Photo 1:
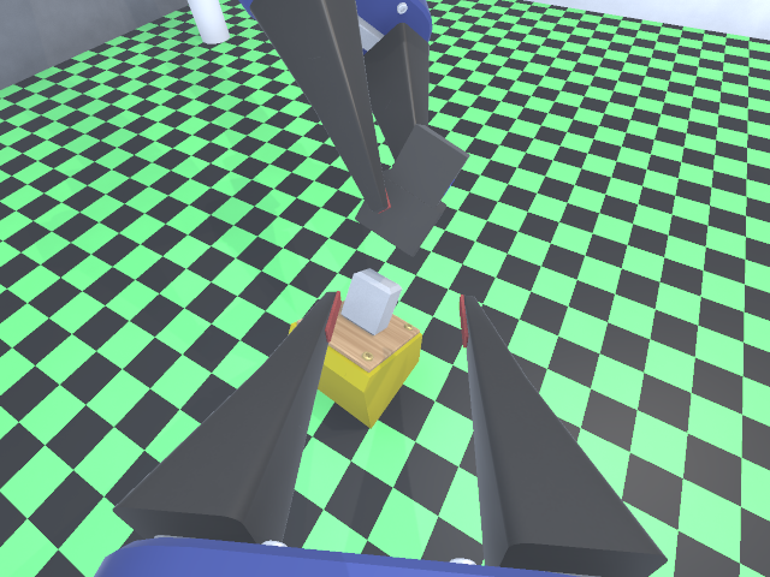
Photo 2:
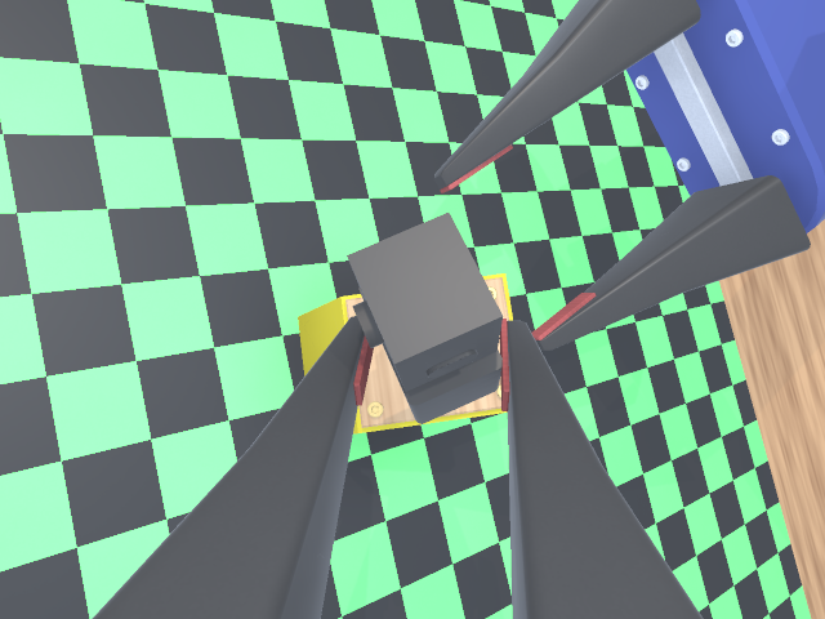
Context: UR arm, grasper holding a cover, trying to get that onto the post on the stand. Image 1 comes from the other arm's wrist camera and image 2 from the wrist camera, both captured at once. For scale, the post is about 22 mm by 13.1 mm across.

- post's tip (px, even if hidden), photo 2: (431, 348)

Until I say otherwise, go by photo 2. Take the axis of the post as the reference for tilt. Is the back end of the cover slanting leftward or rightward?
It slants leftward.

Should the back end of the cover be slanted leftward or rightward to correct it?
It should be slanted rightward.
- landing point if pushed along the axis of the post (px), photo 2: (433, 358)

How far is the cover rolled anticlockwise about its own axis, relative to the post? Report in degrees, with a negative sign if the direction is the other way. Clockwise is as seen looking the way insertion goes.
+16.1

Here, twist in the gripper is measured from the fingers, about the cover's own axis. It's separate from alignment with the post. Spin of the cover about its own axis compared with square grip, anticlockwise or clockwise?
anticlockwise

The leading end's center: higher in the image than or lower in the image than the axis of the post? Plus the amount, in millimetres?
3 mm lower

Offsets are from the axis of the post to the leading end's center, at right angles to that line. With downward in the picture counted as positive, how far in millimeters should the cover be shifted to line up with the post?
-3 mm
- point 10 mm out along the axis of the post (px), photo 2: (431, 345)
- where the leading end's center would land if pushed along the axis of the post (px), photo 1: (374, 275)
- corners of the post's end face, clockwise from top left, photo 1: (360, 271), (369, 268), (398, 284), (390, 288)
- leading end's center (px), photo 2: (433, 352)

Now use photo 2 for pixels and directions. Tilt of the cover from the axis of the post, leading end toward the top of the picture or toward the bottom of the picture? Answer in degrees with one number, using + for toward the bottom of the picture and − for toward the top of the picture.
+11.6

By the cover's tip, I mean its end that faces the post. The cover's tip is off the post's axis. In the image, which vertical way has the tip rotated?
Down
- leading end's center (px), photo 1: (389, 232)
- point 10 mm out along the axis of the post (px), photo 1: (385, 259)
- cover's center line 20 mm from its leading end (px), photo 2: (429, 328)
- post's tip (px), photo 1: (379, 277)
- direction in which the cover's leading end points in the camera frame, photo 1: [-0.49, 0.75, 0.45]

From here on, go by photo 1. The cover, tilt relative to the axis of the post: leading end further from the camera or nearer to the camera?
further
